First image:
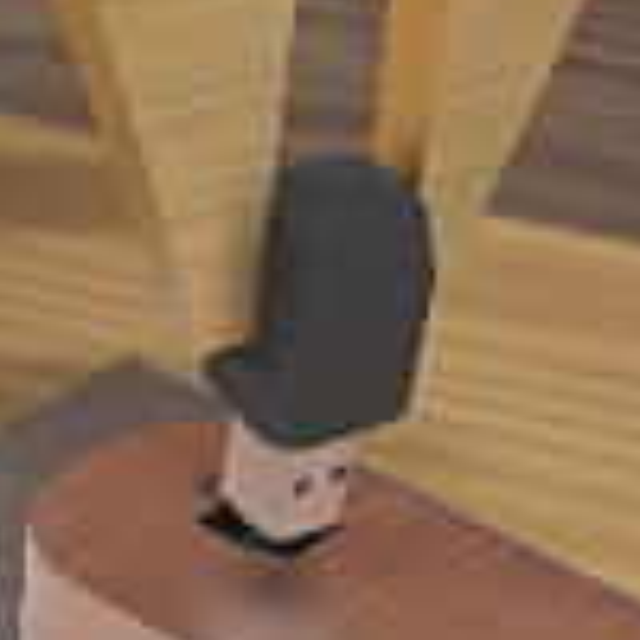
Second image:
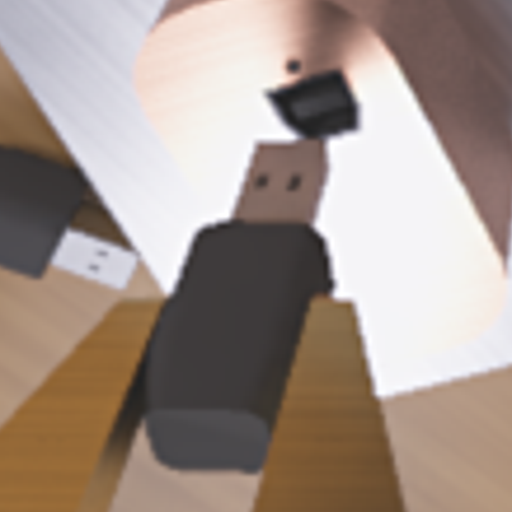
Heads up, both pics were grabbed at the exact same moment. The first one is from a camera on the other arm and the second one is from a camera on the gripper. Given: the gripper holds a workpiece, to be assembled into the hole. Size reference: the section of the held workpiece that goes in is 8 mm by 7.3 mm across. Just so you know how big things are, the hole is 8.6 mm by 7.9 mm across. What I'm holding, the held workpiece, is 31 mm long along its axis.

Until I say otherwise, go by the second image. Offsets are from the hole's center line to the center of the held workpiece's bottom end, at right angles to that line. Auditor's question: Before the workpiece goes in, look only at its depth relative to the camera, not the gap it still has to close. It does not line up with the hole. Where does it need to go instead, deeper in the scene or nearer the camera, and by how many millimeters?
Nearer the camera, 3.9 mm
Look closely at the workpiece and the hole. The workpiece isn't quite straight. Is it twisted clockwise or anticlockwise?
clockwise
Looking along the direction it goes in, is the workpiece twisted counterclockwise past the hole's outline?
No.
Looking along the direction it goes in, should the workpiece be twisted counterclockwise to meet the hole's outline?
Yes.
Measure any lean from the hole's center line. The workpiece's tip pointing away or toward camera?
toward
